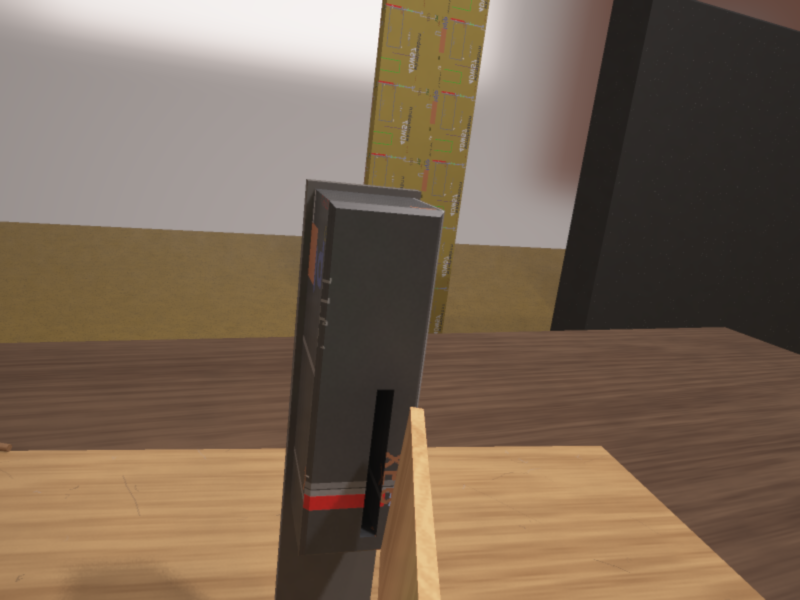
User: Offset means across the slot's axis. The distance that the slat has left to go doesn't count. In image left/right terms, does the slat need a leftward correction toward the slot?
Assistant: Yes
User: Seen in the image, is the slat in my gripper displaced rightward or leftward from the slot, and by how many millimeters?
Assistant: Rightward, 3.6 mm
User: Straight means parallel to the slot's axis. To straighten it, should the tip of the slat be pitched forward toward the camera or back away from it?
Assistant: The tip should be pitched forward toward the camera.
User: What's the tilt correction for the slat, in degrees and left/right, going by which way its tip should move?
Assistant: 13° left
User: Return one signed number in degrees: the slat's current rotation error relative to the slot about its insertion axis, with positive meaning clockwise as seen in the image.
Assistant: 4
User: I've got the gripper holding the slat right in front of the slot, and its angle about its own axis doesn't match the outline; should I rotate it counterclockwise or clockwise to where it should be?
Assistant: Rotate it 4° counterclockwise.
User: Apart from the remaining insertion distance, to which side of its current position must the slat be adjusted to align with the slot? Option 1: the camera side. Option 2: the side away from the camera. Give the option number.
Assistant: 1
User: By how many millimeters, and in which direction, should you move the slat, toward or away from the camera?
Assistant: 1.8 mm toward the camera
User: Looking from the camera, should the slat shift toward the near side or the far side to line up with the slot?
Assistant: Near side
